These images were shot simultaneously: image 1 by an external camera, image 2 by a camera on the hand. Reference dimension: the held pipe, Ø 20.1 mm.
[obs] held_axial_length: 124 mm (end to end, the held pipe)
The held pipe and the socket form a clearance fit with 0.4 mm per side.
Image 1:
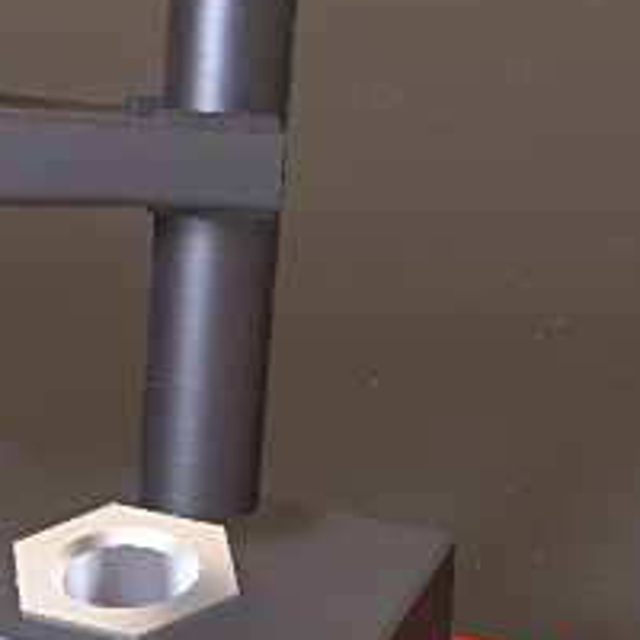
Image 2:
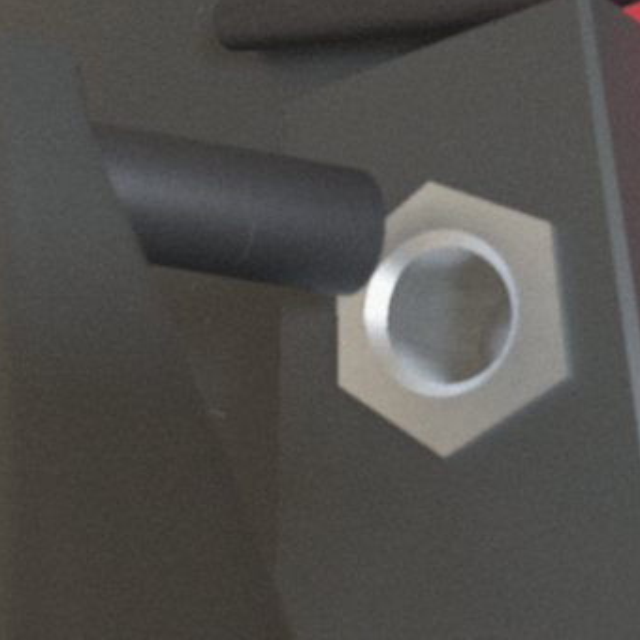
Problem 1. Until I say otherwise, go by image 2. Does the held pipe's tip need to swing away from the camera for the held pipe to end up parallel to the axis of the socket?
Yes

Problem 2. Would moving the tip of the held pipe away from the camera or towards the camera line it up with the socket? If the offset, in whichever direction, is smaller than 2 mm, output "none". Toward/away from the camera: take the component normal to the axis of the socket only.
Towards

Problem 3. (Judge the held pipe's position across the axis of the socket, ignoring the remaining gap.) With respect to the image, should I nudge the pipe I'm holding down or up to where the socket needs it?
down

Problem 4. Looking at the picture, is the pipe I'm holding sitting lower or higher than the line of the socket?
higher

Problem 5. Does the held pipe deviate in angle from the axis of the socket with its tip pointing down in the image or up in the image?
Up
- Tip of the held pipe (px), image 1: (197, 504)
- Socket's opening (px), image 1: (124, 567)
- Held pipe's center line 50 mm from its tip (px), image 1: (219, 193)
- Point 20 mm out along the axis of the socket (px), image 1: (120, 462)
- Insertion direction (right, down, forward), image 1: [0.01, 0.78, 0.63]
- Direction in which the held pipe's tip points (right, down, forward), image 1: [-0.07, 0.94, 0.34]
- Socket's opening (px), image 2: (436, 310)
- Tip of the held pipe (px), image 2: (348, 231)
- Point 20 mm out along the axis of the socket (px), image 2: (343, 275)
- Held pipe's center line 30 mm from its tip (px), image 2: (165, 199)
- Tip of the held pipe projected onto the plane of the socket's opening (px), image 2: (393, 250)
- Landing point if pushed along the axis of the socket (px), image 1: (198, 559)
